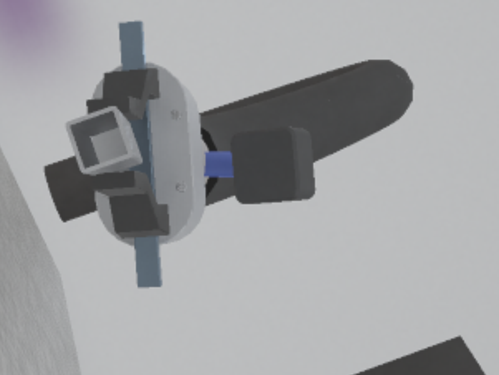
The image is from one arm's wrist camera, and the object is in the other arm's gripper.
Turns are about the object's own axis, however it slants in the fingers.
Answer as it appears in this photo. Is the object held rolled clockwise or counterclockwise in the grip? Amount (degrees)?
14.9 degrees counterclockwise

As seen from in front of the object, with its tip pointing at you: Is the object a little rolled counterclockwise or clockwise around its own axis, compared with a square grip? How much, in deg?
14.9 degrees counterclockwise

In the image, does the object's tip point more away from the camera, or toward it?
Toward
